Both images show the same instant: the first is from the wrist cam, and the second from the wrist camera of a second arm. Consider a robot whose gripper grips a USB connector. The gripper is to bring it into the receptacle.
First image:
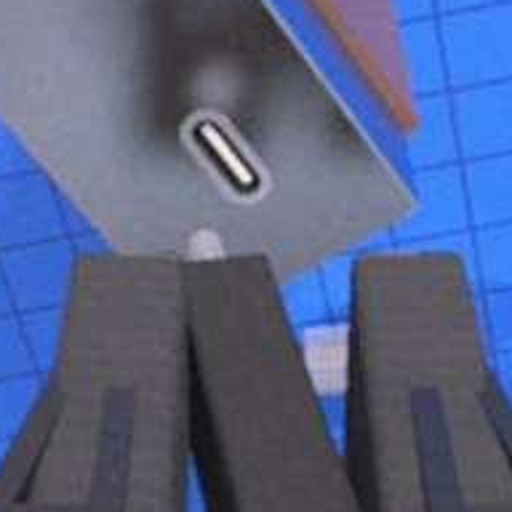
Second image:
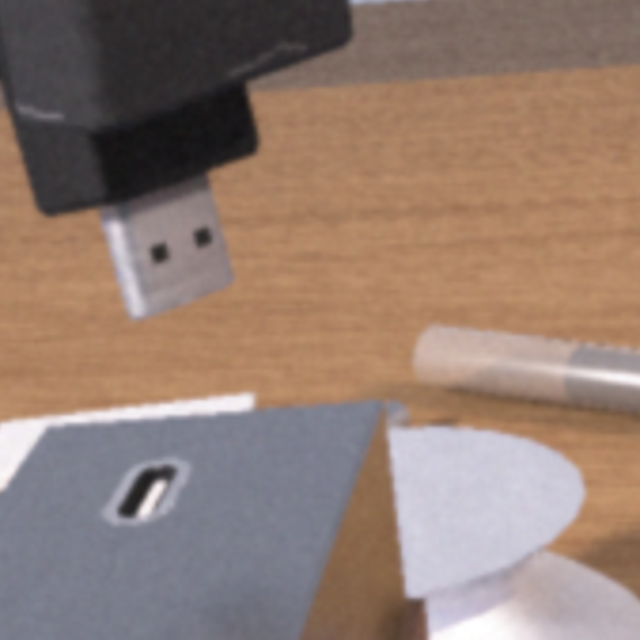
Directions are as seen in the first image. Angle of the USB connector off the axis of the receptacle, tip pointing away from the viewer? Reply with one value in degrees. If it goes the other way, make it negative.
-1.3

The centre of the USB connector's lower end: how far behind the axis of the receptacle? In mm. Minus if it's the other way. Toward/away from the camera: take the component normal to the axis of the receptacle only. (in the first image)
4

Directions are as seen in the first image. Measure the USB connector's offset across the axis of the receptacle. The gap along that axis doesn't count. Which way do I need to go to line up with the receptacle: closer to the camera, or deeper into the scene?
Closer to the camera.

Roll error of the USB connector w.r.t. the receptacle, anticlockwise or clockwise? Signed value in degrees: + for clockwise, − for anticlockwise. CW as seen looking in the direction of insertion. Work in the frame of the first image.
34.6

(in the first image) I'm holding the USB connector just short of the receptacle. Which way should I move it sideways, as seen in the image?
Right.

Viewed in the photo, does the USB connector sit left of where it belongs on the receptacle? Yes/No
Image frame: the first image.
Yes
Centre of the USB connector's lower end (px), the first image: (204, 271)
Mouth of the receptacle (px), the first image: (226, 158)
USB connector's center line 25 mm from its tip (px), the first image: (268, 486)
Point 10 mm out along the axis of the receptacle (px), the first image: (225, 219)
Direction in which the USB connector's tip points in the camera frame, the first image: [-0.19, -0.52, 0.83]
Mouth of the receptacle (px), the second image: (147, 491)
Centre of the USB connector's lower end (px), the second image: (183, 301)
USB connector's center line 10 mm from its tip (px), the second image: (138, 134)
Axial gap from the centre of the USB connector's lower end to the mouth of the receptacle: 11 mm
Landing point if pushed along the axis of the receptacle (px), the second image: (211, 472)
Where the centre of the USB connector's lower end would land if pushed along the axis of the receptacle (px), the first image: (207, 199)

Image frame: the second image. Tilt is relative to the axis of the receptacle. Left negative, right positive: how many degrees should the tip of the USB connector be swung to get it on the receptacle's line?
-5.6°

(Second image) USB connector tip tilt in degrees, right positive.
5.6
